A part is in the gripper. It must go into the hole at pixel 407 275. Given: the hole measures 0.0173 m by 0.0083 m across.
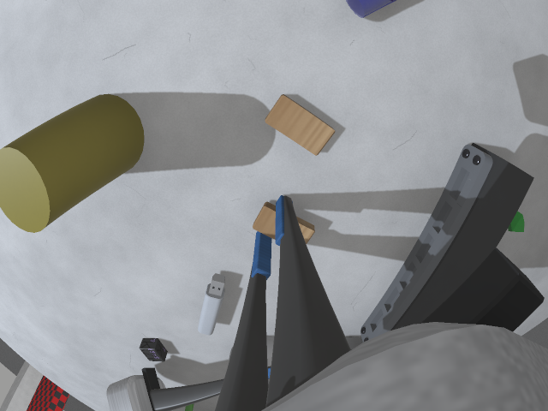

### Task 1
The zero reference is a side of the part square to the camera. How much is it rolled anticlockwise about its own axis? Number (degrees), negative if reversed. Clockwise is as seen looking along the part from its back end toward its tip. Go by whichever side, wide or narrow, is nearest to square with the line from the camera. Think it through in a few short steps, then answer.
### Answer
Across its tip, its midline runs from [302, 248] to [314, 229]
Square to the camera, that would run from [302, 250] to [313, 227]
So it's rolled about 28° clockwise
So: -28
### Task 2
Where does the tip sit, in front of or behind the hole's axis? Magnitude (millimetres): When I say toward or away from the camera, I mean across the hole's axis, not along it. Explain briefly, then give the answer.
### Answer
Tip at [308, 239], hole at [407, 275]
Gap along the axis ≈ 69.9 mm
Pushed straight in, it lands at [412, 260]
Its miss has a component of 1.6 px toward the viewer
Scale that way ≈ 0.9 px/mm
Offset = 1.6 / 0.9 = 1.8 mm
So: in front, 1.8 mm
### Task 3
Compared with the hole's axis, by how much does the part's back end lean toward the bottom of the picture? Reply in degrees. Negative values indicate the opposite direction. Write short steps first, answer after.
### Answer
Tip at [308, 239]
30 mm back along its center line: [258, 214]
If it were straight, that would be at [254, 227]
The difference has a component of 13.2 px toward the top of the picture
At about 1.9 px/mm, that's 13.2 / 1.9 = 6.9 mm
Its back end leans asin(6.9 / 30) = 13° that way, so its tip points toward the bottom of the picture
So: -13
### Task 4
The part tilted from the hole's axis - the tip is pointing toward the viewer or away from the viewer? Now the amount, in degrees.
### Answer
away, 2°
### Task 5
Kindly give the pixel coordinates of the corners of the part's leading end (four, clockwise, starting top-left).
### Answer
[314, 227], [314, 232], [302, 250], [302, 245]
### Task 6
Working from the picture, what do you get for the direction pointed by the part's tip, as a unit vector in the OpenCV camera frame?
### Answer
[0.89, 0.45, 0.12]
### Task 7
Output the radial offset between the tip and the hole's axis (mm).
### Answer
9.8 mm
